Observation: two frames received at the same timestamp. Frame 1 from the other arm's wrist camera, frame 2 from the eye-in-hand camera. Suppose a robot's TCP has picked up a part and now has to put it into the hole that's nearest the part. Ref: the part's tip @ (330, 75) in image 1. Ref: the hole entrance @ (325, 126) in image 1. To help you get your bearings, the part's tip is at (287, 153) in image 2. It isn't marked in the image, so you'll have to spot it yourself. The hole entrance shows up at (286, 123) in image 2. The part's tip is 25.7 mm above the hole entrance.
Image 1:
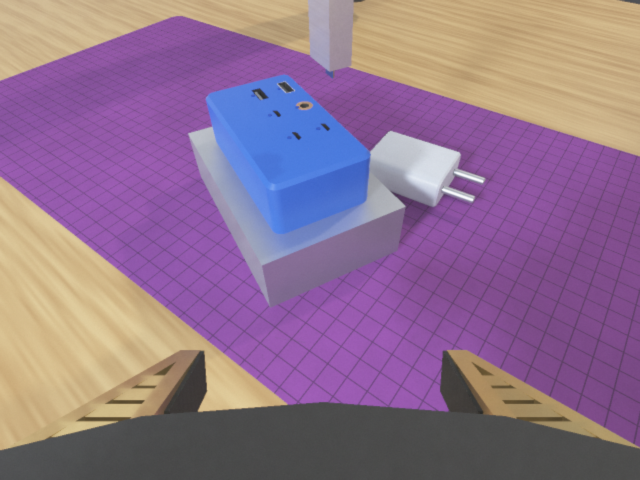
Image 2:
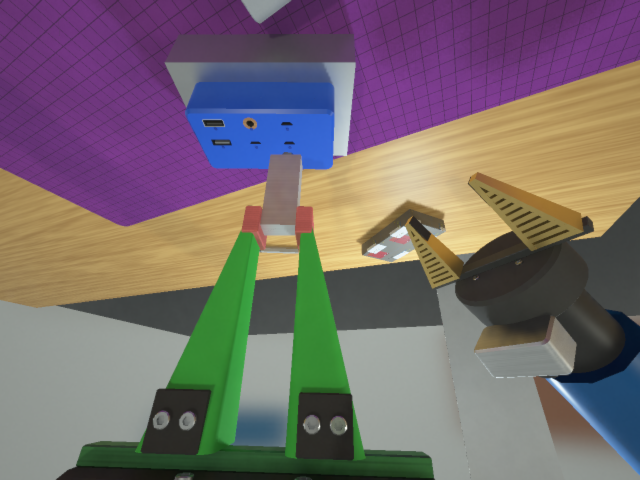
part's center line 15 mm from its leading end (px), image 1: (330, 38)
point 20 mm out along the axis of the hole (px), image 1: (325, 86)
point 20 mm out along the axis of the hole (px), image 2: (283, 147)
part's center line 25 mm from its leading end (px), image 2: (284, 188)
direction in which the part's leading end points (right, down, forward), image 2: [0.02, -0.88, 0.48]
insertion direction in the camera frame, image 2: [0.02, -0.88, 0.48]
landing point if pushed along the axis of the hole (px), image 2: (291, 122)
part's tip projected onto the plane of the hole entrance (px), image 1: (330, 128)
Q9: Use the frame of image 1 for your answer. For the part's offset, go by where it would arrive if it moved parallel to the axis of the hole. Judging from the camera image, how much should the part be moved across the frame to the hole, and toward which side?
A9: 2 mm toward the left
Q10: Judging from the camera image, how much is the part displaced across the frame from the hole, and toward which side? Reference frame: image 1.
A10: 2 mm toward the right
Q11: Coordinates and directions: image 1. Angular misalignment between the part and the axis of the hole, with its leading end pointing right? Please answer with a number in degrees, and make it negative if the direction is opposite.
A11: 0
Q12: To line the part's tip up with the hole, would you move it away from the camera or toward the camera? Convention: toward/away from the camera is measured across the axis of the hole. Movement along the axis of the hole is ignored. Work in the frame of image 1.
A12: away
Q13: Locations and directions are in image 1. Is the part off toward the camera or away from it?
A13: toward
